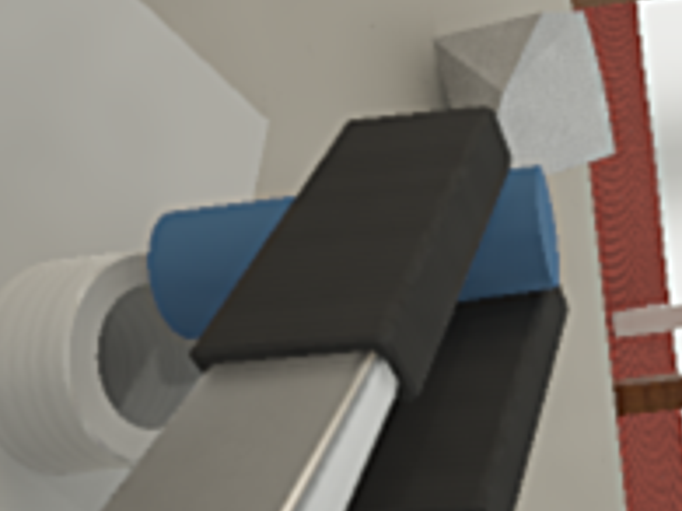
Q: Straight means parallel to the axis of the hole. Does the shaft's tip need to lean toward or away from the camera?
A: It needs to lean away from the camera.
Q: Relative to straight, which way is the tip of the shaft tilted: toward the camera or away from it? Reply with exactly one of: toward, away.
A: toward
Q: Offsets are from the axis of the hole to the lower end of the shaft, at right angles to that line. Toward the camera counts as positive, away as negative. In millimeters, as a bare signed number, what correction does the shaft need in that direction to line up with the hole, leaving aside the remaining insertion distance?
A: 5
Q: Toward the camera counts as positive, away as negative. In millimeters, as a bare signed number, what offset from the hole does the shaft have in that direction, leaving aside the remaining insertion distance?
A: -5
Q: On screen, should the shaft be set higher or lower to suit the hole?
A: lower
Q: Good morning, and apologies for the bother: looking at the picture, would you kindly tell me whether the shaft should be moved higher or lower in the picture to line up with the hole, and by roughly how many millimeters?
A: Lower, by 10 mm
